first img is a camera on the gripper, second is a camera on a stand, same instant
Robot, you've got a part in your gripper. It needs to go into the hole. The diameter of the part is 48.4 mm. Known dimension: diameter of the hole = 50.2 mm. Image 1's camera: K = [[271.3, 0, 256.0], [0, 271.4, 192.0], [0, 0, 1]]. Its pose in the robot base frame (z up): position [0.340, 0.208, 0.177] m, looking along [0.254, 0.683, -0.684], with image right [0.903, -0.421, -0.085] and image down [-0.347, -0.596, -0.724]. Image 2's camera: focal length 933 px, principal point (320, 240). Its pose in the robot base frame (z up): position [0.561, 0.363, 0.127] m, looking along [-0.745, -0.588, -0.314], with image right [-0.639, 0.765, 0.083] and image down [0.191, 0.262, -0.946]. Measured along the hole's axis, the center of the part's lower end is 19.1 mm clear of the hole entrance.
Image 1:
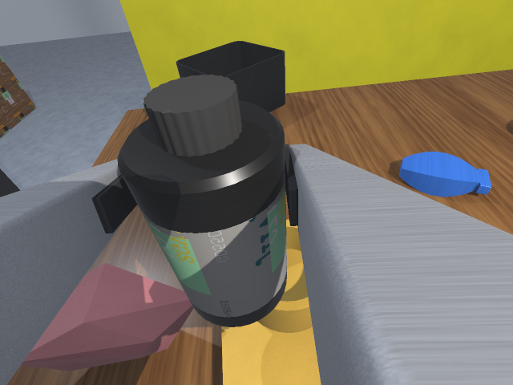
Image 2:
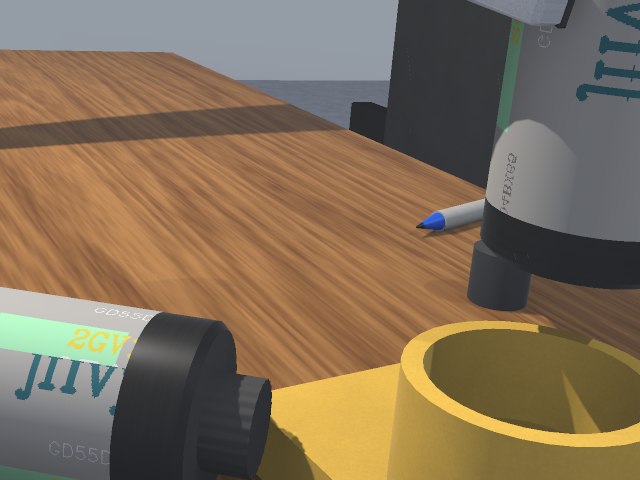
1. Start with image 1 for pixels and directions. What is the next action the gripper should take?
Move the part 26.9 mm right and 18.6 mm to the far side. Then slide it straight in.
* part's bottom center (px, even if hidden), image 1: (237, 277)
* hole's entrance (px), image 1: (285, 259)
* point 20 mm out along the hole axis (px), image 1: (285, 239)
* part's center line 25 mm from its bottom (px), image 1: (229, 247)
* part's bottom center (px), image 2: (577, 254)
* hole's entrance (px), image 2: (536, 375)
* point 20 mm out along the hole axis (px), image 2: (550, 291)
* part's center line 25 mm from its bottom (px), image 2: (596, 156)
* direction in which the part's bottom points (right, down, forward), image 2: [-0.09, 0.94, 0.32]
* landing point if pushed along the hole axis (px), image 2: (564, 326)
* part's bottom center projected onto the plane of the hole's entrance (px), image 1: (242, 295)

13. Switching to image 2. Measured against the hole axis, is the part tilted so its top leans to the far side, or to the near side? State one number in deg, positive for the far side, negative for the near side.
-1

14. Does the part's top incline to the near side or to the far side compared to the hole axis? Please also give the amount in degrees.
near side, 1°
